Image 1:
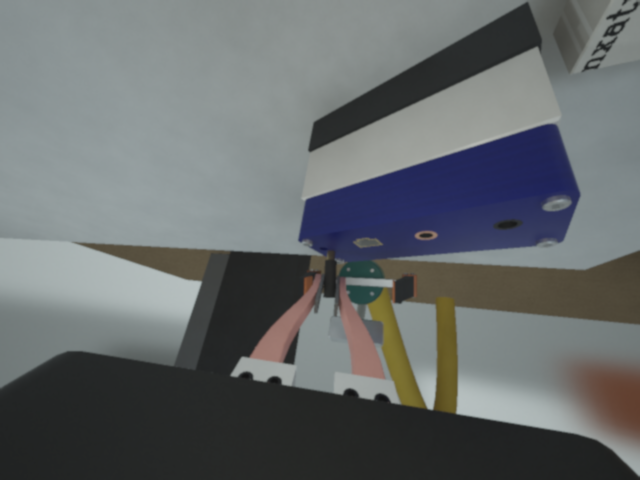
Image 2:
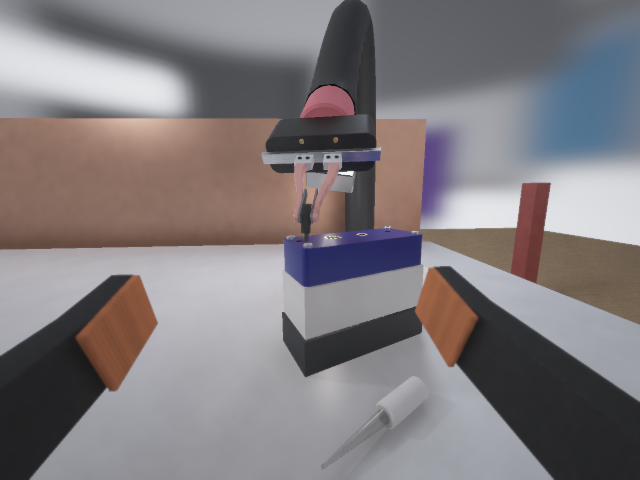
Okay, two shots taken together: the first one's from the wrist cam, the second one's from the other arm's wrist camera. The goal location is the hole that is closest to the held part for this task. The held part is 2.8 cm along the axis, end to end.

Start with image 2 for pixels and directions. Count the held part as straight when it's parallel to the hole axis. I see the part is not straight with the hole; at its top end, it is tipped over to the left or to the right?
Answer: It is tipped to the right.

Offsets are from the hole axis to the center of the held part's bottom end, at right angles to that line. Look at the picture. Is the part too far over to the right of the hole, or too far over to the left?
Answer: right

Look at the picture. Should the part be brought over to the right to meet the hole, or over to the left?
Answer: left
